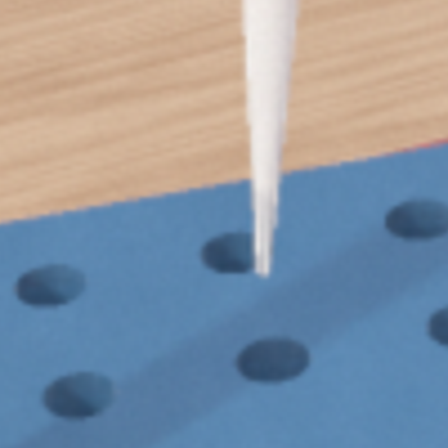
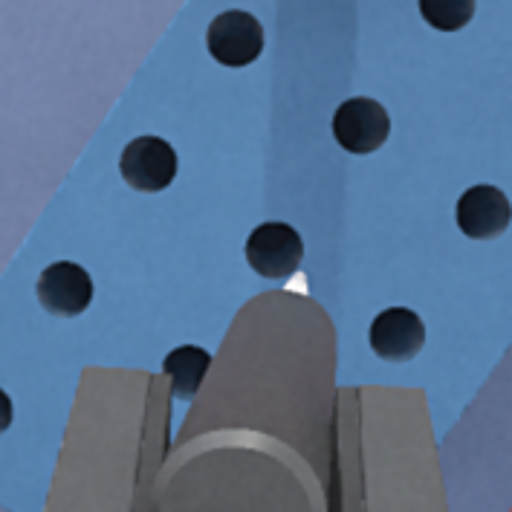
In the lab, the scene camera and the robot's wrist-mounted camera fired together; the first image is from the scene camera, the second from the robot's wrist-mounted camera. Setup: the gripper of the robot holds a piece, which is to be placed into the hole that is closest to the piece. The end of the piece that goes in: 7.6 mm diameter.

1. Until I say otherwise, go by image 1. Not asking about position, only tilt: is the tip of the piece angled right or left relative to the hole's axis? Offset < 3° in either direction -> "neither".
Left

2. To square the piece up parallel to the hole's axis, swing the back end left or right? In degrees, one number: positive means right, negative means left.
-6

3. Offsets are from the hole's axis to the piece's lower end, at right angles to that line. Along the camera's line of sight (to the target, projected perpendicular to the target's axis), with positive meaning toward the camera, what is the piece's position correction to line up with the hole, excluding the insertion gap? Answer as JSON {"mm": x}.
{"mm": 4.9}

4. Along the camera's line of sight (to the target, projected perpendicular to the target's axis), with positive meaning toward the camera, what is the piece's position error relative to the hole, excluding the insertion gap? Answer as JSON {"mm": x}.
{"mm": -4.9}

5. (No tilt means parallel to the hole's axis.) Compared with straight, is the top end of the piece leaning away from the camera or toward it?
Toward
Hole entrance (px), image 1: (273, 360)
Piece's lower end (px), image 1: (263, 271)
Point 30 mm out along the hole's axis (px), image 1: (253, 163)
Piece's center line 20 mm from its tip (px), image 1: (267, 141)
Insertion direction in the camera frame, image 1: [0.09, 0.82, 0.56]
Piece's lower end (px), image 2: (299, 276)
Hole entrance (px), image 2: (274, 249)
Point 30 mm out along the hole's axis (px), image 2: (280, 268)
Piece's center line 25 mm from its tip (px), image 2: (292, 305)
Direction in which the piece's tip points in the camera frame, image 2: [0.07, -0.24, 0.97]
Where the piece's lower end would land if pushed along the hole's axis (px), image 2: (296, 269)
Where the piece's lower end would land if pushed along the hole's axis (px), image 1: (270, 337)

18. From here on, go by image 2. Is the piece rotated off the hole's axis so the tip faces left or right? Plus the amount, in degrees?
5° right

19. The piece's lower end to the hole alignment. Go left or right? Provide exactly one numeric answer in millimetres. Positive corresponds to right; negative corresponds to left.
-3.7
